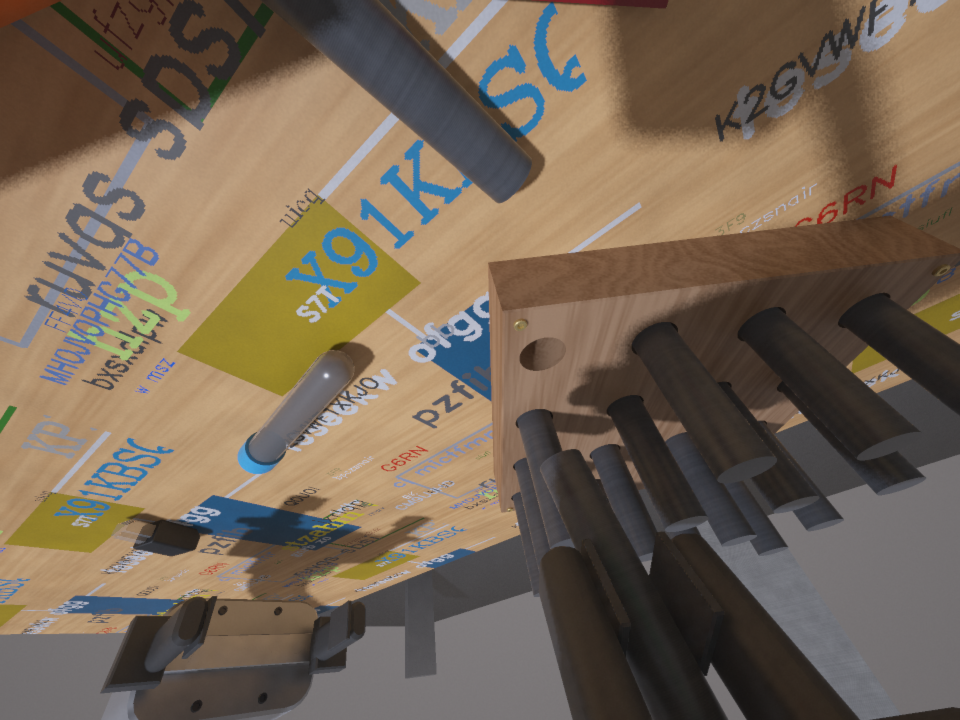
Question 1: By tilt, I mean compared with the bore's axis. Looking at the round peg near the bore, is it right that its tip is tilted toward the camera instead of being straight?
Yes
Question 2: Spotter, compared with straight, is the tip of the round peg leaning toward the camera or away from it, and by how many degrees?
Toward the camera, 3°
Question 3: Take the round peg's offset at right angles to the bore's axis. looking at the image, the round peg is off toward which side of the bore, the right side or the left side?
the left side
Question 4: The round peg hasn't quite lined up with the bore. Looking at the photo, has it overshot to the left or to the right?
It has overshot to the left.
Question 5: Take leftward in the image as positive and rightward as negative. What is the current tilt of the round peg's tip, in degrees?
8°
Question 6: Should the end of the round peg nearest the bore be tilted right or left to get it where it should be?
right
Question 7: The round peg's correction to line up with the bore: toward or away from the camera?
Toward
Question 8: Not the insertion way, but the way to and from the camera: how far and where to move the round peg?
18.2 mm closer to the camera
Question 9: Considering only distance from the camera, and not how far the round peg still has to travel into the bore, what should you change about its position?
Move it closer to the camera
